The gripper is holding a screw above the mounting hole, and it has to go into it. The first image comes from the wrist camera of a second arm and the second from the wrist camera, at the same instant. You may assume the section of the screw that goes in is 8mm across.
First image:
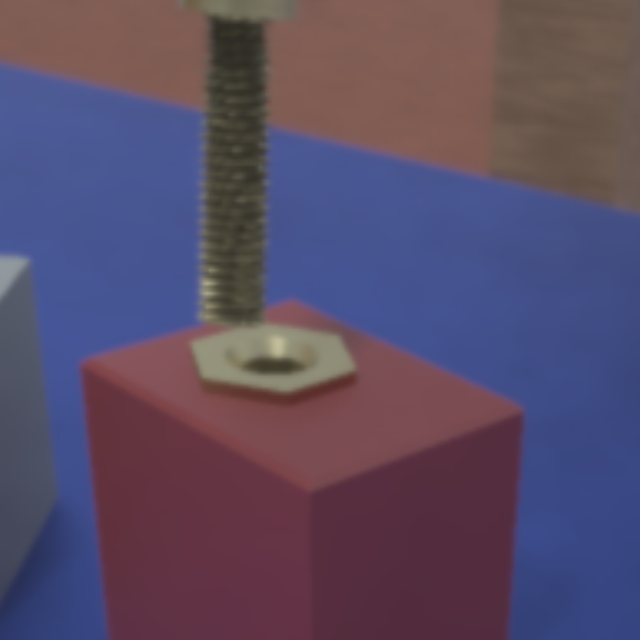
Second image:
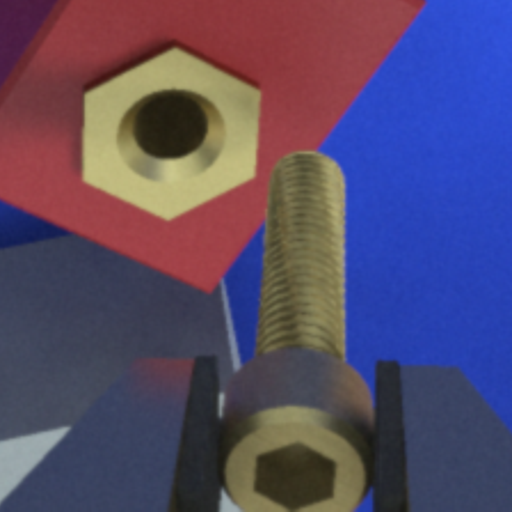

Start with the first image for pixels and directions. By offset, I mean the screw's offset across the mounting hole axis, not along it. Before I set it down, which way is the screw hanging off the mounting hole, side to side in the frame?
Left
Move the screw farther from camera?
Yes
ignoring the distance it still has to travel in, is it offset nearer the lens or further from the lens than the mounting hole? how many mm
nearer the lens, 12.7 mm
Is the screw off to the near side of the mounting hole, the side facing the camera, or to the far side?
near
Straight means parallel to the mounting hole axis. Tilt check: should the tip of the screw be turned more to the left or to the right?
right
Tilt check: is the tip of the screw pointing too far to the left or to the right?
left
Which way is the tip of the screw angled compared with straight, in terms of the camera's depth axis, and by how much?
Toward the camera, 10°
